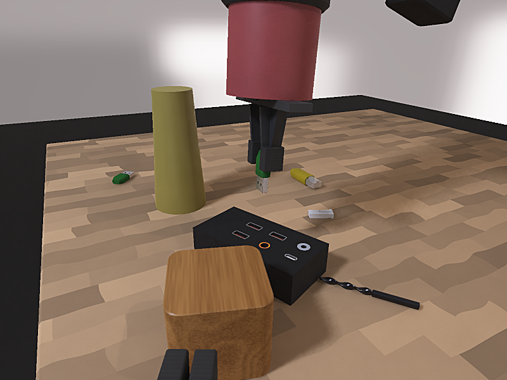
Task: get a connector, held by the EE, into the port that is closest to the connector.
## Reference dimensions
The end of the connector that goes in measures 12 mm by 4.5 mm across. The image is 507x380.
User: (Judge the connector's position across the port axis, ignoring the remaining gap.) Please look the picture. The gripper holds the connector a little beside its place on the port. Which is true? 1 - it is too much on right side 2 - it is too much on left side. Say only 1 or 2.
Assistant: 1
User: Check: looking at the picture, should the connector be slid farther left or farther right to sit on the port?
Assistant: Farther left
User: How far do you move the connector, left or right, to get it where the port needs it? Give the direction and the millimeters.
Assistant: 5 mm left
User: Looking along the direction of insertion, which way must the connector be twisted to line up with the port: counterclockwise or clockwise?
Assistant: counterclockwise
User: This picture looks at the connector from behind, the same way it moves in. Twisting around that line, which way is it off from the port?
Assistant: Clockwise.
